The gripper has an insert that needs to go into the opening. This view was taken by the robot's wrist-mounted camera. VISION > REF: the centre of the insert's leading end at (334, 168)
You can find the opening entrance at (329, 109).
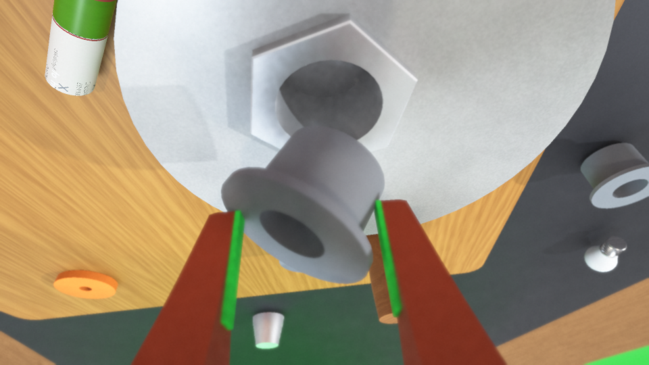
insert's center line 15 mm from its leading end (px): (303, 215)
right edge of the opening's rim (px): (382, 103)
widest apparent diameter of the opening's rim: 108 px
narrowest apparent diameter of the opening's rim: 87 px
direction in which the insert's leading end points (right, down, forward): [0.45, -0.70, 0.55]
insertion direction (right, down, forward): [-0.06, -0.77, 0.63]
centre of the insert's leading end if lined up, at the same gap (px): (333, 148)
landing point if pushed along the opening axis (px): (330, 130)
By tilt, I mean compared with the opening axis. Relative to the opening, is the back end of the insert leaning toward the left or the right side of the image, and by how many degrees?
Toward the left side, 30.2 degrees
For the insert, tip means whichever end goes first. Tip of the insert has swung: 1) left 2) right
2
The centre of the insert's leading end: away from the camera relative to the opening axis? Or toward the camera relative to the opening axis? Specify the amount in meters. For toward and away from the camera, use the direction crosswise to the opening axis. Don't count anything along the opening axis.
0.0070 m away
